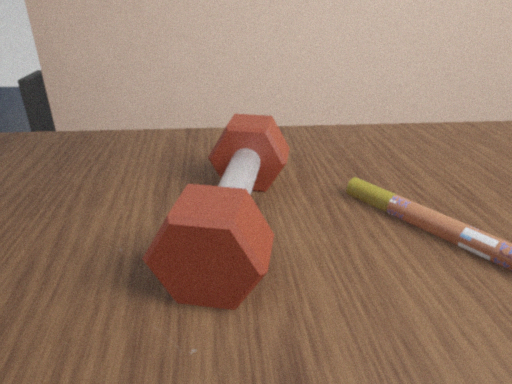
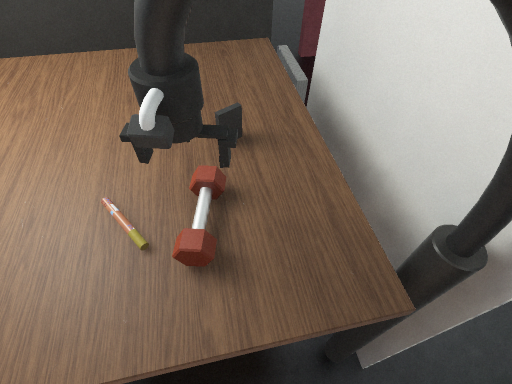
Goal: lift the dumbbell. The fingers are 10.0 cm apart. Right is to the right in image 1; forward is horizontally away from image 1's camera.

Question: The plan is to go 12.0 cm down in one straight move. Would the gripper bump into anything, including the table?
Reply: No
